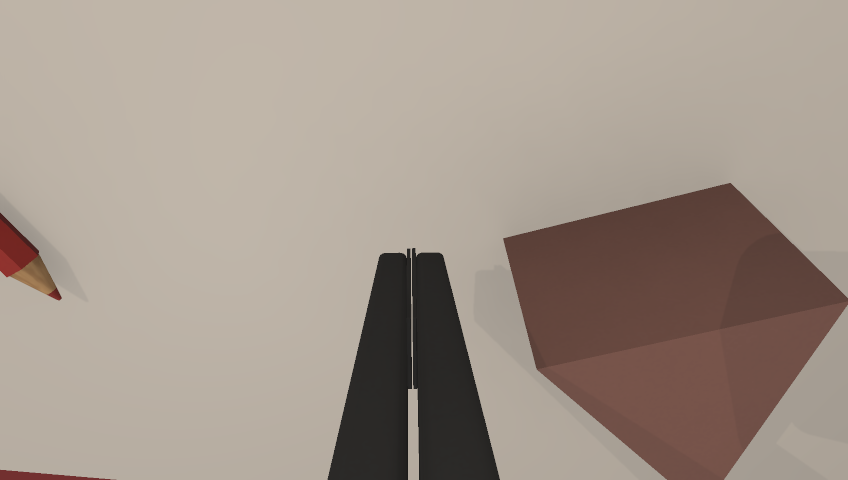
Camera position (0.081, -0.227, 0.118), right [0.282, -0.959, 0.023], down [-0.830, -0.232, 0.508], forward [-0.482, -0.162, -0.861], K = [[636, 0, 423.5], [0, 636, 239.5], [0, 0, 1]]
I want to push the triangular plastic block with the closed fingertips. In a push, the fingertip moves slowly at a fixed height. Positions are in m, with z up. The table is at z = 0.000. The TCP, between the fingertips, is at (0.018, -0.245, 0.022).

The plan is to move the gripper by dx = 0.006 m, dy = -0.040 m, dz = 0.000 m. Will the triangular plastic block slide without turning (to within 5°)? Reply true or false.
false

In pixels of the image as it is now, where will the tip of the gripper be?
(625, 305)

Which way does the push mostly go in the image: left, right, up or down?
right
